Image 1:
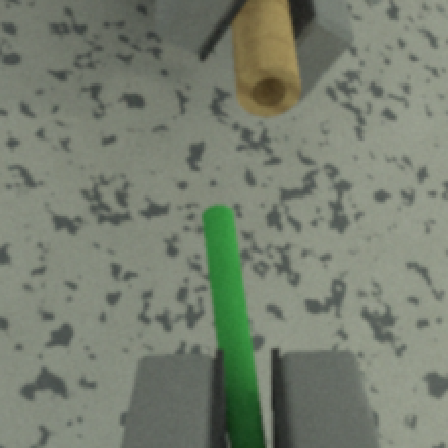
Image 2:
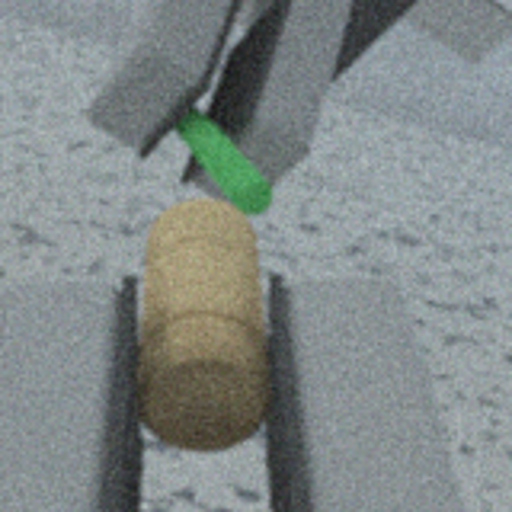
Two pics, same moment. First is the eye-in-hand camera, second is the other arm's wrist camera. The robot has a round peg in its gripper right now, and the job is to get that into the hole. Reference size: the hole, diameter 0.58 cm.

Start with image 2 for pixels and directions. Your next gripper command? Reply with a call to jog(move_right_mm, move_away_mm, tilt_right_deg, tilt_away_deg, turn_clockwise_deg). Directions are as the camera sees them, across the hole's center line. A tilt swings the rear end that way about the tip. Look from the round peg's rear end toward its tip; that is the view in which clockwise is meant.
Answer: jog(-6.0, -7.7, 12, -9, 0)
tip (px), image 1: (217, 210)
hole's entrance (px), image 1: (268, 92)
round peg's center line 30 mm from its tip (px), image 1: (242, 406)
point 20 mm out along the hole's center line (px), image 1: (278, 175)
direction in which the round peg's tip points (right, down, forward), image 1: [-0.13, -0.89, 0.43]
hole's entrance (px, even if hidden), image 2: (202, 246)
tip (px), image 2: (255, 198)
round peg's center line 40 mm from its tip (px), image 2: (187, 120)
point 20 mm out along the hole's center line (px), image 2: (201, 158)
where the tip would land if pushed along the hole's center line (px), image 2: (266, 309)
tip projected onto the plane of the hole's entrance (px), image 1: (213, 107)
